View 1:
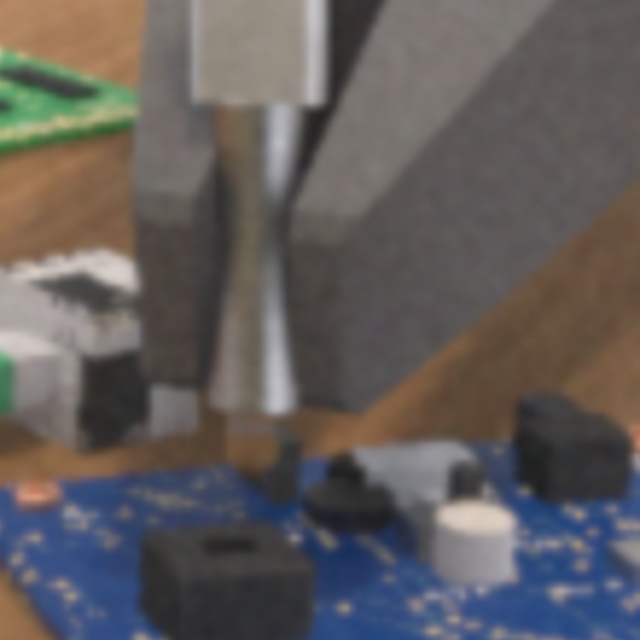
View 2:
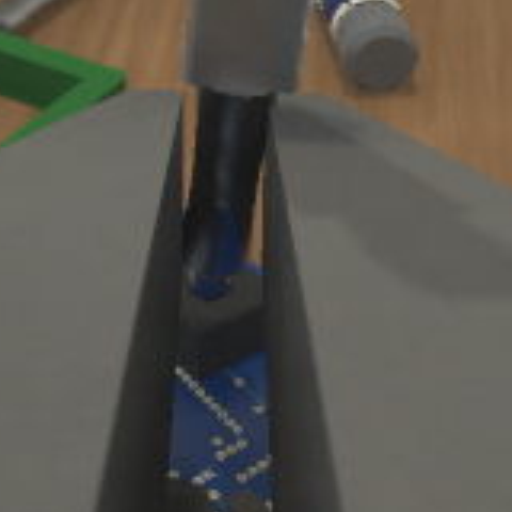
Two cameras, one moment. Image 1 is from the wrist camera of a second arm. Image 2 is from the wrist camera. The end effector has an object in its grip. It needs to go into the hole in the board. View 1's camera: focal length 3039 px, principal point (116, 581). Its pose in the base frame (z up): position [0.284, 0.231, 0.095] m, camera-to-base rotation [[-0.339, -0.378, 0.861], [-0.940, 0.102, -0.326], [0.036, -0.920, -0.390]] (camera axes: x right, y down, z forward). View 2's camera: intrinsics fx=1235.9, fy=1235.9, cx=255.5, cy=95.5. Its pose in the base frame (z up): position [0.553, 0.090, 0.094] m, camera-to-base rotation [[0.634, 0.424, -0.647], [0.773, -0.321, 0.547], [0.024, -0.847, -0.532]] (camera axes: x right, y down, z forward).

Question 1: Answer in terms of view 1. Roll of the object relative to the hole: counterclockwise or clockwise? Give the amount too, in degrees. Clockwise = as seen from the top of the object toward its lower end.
Can't tell exactly from this view: probably between 56 deg clockwise and 27 deg clockwise. A closer look or another angle would help.
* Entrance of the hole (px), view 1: (228, 546)
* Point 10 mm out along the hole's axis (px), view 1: (235, 419)
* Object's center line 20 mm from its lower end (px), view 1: (257, 210)
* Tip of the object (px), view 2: (208, 293)
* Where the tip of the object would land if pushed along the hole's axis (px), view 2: (208, 322)
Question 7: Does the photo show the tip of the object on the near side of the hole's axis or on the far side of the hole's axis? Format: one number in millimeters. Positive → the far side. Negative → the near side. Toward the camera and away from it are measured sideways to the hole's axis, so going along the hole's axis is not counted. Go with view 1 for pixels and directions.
5
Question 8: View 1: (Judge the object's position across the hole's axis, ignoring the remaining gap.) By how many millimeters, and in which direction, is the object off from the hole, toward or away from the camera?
5 mm away from the camera
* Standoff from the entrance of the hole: 4 mm
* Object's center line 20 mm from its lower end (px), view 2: (229, 145)
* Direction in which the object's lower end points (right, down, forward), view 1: [0.00, 0.98, 0.22]
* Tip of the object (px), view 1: (255, 477)
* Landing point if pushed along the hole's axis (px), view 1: (252, 523)
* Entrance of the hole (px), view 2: (213, 288)
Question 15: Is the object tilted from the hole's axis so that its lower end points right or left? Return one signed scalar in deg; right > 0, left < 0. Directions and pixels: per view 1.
3
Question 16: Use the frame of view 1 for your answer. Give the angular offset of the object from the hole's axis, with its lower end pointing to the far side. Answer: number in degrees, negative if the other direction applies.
-10
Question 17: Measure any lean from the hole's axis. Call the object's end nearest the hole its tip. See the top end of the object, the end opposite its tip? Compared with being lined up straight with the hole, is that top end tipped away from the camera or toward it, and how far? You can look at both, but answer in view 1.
Away from the camera, 10 degrees.
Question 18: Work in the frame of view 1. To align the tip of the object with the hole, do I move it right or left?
Left
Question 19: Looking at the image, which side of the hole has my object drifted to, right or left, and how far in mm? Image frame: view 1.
Right, 2 mm
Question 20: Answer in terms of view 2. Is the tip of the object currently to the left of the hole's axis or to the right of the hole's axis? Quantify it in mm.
0 mm
